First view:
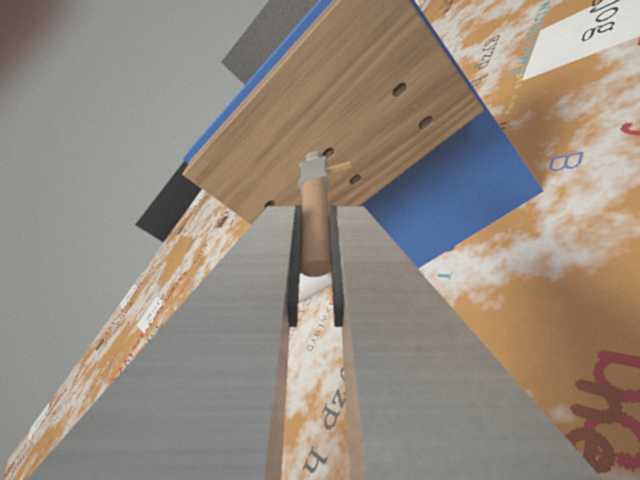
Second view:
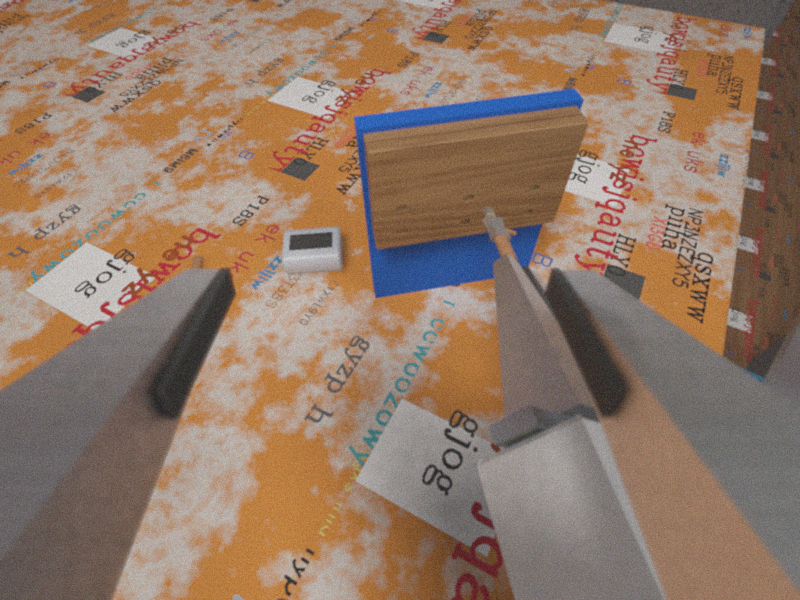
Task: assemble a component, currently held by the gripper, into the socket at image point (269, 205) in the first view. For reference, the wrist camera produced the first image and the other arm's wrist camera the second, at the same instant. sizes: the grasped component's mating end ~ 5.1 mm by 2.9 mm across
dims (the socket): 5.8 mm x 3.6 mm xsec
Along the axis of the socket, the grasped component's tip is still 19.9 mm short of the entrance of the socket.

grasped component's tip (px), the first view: [313, 154]
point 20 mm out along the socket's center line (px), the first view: [264, 232]
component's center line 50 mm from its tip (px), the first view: [316, 251]
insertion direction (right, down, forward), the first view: [-0.02, -0.61, 0.79]
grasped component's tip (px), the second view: [487, 208]
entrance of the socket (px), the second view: [401, 208]
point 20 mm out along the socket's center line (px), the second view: [409, 235]
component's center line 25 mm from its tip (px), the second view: [504, 247]
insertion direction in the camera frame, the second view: [-0.19, -0.79, 0.58]
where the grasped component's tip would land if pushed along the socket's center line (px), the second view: [475, 181]
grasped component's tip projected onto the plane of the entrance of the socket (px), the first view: [314, 132]
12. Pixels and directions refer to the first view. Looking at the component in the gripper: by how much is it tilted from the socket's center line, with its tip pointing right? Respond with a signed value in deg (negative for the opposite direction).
-1
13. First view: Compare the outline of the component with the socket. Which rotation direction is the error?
Clockwise
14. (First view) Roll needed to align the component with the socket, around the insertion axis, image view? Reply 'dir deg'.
ccw 29
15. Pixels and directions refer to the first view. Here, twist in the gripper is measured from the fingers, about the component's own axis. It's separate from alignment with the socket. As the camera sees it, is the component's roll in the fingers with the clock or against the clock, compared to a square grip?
against the clock
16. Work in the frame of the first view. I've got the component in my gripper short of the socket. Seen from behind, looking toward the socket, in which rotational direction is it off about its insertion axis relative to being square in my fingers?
Counter-clockwise
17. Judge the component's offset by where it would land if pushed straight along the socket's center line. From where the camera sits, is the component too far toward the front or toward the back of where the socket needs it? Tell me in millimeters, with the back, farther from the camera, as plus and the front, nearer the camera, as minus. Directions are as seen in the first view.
-36 mm
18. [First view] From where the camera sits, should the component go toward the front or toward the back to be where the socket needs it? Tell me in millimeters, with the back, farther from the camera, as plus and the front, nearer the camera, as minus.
+36 mm
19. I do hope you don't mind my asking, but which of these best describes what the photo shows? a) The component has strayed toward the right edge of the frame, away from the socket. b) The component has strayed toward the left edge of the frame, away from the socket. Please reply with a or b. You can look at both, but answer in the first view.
a
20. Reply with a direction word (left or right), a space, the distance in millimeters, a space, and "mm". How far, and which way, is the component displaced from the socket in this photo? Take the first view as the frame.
right 15 mm
